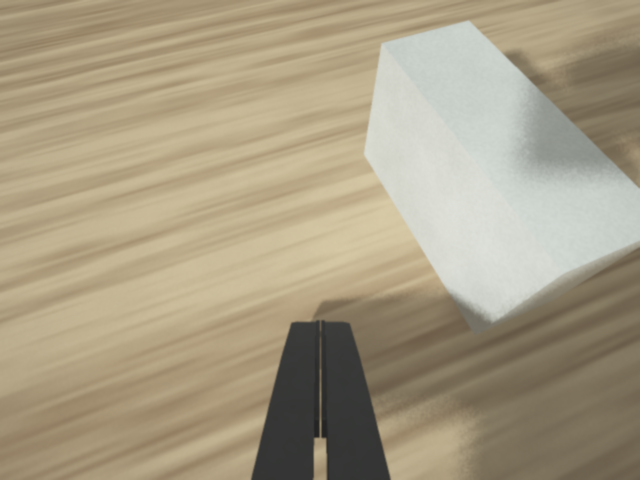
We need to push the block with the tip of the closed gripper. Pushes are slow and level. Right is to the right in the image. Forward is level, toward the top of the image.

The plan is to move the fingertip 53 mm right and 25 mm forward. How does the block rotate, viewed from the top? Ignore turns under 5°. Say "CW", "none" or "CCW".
CCW
